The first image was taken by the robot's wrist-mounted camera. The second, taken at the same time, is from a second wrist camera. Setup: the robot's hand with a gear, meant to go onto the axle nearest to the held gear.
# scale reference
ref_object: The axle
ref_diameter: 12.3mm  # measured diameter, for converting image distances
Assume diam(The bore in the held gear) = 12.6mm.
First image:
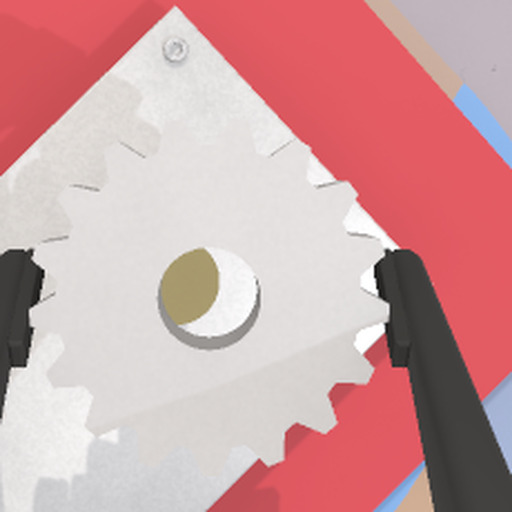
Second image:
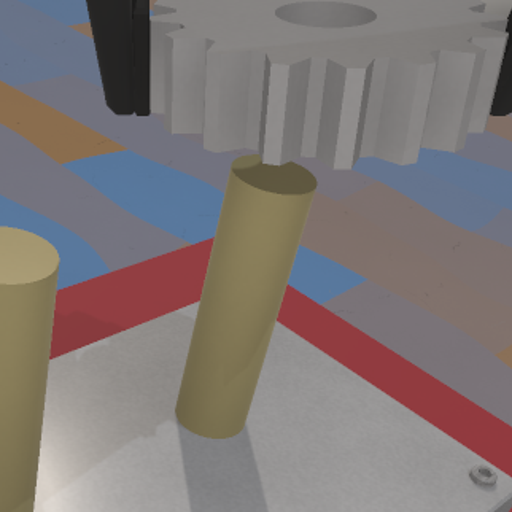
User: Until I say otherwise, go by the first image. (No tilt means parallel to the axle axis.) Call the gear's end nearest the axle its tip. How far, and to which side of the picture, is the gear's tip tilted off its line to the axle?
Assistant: 9° to the right
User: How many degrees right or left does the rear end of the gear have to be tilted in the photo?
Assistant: 9° right.
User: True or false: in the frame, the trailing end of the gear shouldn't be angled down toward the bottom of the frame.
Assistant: False
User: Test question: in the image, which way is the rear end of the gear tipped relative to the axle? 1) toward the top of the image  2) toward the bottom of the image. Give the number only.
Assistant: 1
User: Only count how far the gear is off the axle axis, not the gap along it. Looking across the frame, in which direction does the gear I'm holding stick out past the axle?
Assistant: To the right.
